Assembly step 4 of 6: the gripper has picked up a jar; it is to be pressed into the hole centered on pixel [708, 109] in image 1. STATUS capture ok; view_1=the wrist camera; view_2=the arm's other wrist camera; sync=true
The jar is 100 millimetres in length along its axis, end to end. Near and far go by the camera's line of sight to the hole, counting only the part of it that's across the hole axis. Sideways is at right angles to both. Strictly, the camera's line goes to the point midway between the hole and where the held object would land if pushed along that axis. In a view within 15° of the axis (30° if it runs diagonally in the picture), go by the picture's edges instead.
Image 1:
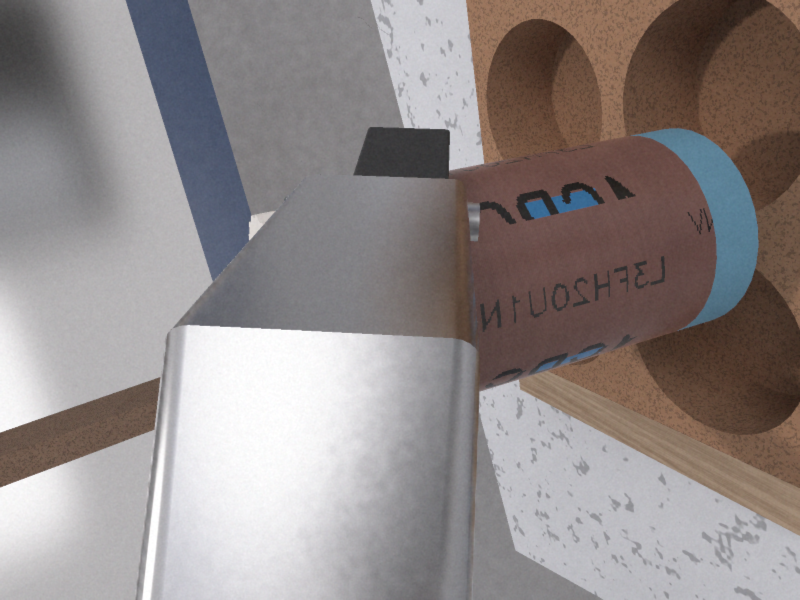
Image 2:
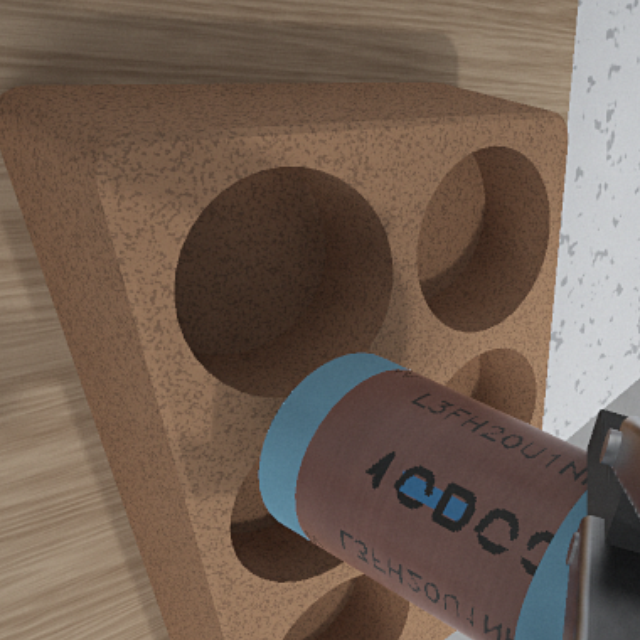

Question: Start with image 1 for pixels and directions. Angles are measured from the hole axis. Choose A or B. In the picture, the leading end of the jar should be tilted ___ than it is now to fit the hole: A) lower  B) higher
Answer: B

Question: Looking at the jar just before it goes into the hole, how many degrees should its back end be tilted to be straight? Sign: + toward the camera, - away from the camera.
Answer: +7°

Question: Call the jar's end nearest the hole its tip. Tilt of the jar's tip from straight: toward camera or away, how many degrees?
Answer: Toward, 7°

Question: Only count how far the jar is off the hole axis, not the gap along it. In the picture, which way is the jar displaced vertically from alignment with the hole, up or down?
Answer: Down

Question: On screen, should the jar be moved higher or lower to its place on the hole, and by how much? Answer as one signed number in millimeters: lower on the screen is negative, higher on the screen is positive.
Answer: +25 mm

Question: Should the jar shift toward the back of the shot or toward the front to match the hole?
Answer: Toward the front

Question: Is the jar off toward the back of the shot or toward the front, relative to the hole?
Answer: Toward the back

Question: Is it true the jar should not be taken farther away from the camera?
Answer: Yes
